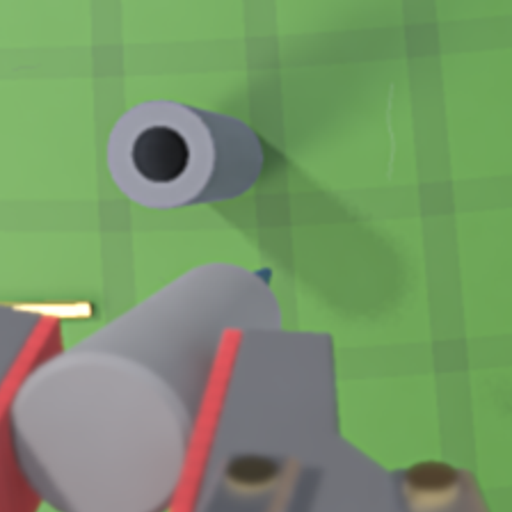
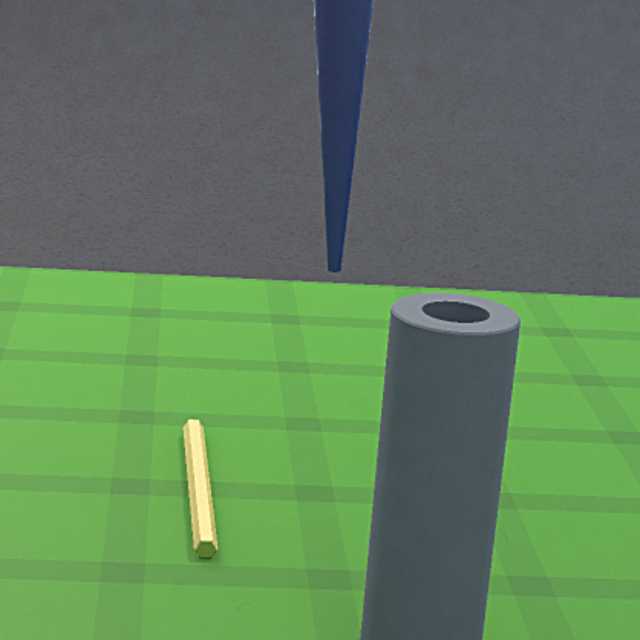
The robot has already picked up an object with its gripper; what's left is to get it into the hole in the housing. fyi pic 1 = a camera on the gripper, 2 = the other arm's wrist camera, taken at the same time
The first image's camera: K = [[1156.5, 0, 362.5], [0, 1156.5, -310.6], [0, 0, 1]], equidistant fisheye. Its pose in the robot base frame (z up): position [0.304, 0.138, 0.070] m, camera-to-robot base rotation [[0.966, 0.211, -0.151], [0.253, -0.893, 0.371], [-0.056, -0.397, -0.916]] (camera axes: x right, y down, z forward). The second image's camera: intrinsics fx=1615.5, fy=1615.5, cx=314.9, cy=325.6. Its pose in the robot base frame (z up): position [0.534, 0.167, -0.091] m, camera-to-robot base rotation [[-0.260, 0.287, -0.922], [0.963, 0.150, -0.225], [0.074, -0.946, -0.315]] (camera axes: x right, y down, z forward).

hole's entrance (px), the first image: [160, 154]
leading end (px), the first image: [266, 272]
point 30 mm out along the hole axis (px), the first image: [125, 152]
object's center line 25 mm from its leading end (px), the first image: [249, 291]
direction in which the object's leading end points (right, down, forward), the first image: [0.04, 0.36, 0.93]
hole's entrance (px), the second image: [455, 311]
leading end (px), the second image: [334, 270]
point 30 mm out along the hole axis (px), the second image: [472, 154]
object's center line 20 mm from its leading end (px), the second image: [338, 154]
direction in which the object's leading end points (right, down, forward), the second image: [-0.03, 0.94, 0.33]
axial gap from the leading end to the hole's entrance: 13.8 mm
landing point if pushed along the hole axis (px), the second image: [328, 347]
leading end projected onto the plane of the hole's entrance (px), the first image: [275, 267]
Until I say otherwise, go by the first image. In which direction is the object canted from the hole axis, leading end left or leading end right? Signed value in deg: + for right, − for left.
-1
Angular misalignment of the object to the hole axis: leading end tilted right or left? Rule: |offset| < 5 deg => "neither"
neither
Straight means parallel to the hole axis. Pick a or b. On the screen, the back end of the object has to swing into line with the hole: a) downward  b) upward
b
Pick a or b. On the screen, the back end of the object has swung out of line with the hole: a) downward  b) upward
a
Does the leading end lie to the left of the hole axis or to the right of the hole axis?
right
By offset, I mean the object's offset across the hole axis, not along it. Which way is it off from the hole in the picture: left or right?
Right
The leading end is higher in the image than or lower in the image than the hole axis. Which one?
lower
